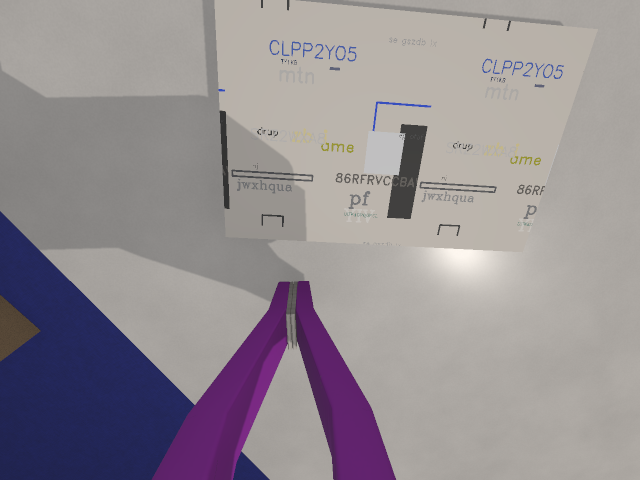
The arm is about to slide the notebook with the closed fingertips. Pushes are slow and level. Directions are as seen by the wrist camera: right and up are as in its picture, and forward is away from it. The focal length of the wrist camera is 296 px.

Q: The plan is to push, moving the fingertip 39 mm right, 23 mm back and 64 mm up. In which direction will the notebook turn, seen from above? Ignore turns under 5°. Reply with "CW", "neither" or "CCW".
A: neither
